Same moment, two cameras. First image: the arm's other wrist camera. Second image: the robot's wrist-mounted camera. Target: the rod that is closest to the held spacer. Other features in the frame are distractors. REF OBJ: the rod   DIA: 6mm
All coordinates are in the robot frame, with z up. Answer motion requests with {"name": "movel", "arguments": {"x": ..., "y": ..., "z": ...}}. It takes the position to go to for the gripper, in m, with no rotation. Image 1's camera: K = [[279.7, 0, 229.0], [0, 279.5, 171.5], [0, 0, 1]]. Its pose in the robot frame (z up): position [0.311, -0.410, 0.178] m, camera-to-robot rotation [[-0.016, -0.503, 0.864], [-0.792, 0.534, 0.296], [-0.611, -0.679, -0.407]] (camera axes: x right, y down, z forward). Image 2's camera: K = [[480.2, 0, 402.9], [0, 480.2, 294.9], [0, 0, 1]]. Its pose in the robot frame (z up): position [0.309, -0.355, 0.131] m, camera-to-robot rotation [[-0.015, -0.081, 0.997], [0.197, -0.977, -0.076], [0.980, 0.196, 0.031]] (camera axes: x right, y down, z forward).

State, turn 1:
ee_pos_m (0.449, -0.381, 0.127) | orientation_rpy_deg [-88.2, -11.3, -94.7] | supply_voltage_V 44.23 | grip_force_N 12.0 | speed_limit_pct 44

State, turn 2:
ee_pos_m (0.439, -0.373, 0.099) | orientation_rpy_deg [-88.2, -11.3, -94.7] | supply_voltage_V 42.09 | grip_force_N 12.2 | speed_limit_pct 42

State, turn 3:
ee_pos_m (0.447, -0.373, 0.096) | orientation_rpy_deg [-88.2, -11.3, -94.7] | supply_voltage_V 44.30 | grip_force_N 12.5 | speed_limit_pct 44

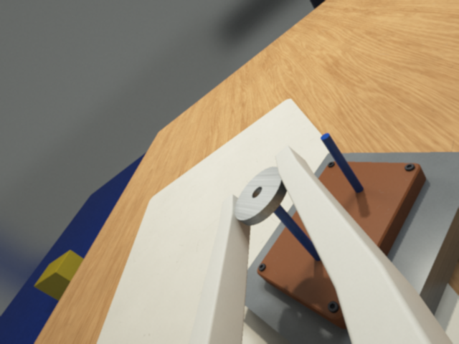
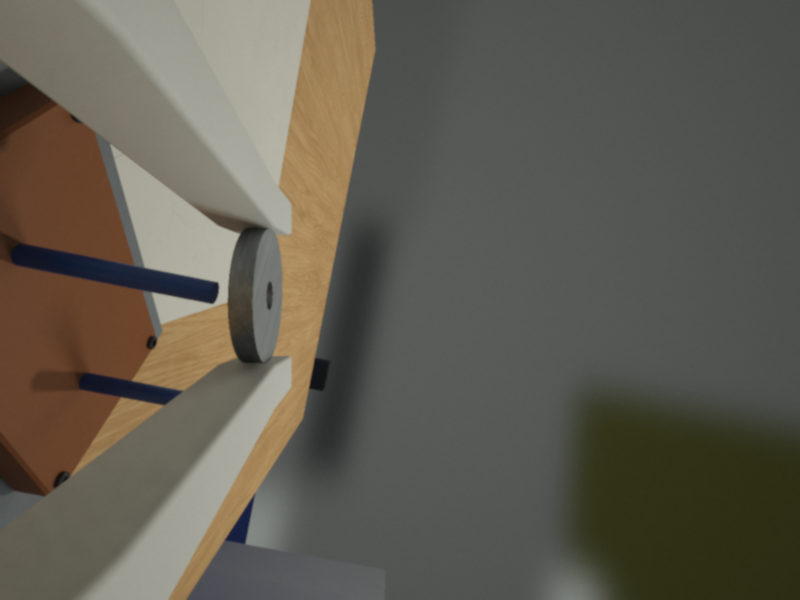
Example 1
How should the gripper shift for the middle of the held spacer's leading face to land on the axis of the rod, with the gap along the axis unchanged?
{"name": "movel", "arguments": {"x": 0.448, "y": -0.374, "z": 0.096}}
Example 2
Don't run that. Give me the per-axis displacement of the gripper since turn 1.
(-0.002, 0.008, -0.031)
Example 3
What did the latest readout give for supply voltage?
44.30 V
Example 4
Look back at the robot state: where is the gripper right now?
(0.447, -0.373, 0.096)
